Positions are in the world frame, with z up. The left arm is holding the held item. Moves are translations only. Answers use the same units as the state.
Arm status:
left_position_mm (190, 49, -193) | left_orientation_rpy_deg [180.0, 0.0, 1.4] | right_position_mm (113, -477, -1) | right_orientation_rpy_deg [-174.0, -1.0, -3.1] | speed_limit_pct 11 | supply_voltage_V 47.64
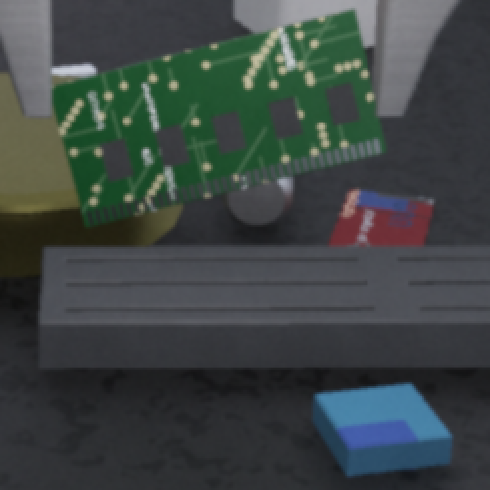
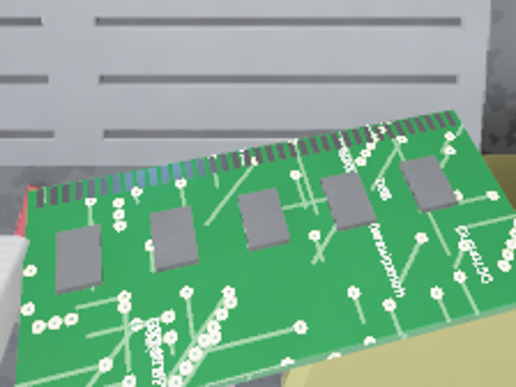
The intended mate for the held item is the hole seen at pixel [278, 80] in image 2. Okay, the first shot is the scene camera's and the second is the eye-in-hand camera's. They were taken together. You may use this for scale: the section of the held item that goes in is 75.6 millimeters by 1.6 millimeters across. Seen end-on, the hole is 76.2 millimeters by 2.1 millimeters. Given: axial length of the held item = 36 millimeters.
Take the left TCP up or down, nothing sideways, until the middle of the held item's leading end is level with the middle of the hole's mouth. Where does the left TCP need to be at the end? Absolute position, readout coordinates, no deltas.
(190, 49, -221)
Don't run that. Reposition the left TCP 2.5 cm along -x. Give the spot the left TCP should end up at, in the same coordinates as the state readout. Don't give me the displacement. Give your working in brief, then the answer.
Now at (190, 49, -193)
Move by (-25, 0, 0)
x: 190 - 25 = 165
y: 49 + 0 = 49
z: -193 + 0 = -193
=> (165, 49, -193)
